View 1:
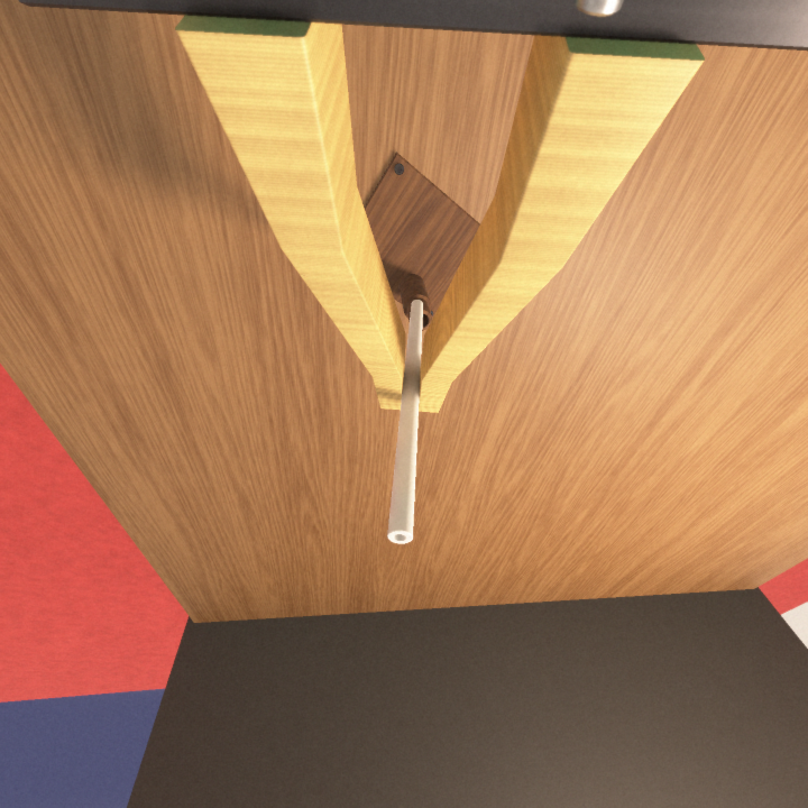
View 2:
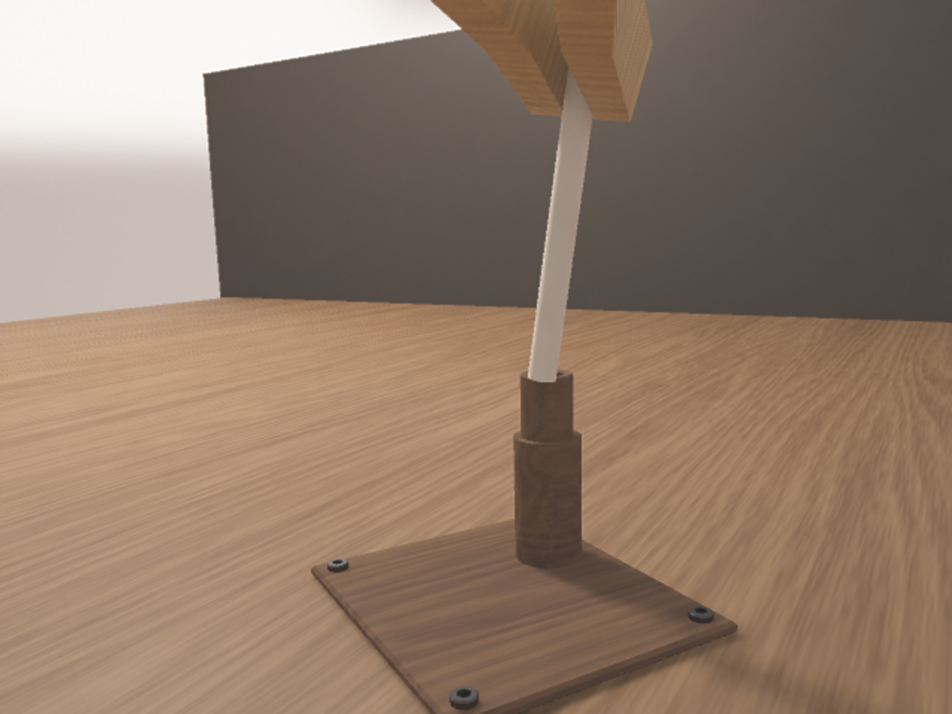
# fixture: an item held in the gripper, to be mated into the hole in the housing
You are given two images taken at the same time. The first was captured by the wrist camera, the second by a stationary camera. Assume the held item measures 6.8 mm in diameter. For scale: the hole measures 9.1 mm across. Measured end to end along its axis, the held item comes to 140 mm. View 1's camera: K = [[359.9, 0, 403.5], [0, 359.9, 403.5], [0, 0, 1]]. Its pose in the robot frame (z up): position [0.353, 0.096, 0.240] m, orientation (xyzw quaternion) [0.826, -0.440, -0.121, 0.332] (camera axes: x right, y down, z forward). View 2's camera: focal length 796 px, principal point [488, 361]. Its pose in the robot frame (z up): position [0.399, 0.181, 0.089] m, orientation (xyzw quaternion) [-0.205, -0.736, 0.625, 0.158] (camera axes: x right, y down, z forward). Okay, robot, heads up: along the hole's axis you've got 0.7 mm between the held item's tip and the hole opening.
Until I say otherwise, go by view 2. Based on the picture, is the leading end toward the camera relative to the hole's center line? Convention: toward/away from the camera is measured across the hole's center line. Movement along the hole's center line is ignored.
yes

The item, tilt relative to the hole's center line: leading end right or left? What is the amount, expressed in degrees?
left, 8°

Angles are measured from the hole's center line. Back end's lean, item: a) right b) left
a

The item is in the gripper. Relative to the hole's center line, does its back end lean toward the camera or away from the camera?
toward
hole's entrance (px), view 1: [421, 321]
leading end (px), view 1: [417, 305]
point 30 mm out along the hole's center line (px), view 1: [428, 348]
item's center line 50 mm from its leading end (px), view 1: [413, 353]
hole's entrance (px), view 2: [546, 373]
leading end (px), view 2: [541, 378]
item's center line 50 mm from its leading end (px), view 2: [570, 167]
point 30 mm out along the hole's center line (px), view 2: [545, 254]
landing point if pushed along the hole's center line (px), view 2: [541, 381]
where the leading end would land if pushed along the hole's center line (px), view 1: [417, 304]

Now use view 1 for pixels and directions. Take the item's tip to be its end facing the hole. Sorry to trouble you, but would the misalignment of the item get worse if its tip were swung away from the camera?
Yes

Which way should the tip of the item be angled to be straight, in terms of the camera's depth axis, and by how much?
Toward the camera, 3°

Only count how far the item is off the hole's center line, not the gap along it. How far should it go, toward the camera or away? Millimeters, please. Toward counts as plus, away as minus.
-10.7 mm

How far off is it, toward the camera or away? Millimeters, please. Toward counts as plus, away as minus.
+10.7 mm
